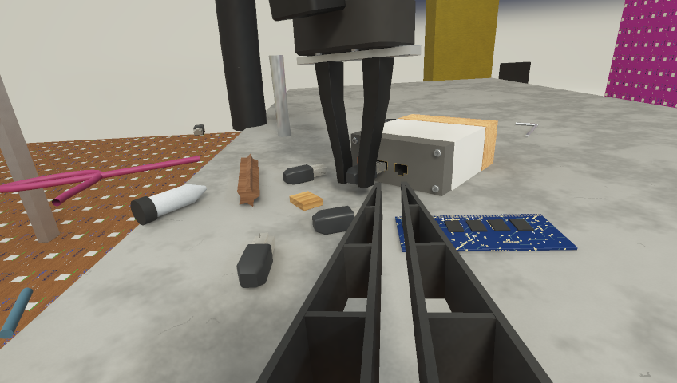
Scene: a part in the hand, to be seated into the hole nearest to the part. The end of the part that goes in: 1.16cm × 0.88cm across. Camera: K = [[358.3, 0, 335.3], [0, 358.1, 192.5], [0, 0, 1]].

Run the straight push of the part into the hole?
No. Roll the part 2 degrees clockwise, as seen from its back end. Then push it straight in.
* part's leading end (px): (380, 165)
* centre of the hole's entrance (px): (381, 164)
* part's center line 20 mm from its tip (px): (366, 171)
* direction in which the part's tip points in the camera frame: [0.66, -0.31, 0.68]
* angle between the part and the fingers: 93 degrees
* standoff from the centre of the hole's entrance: 1.3 mm
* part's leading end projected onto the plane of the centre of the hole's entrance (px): (381, 165)
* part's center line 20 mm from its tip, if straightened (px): (366, 171)
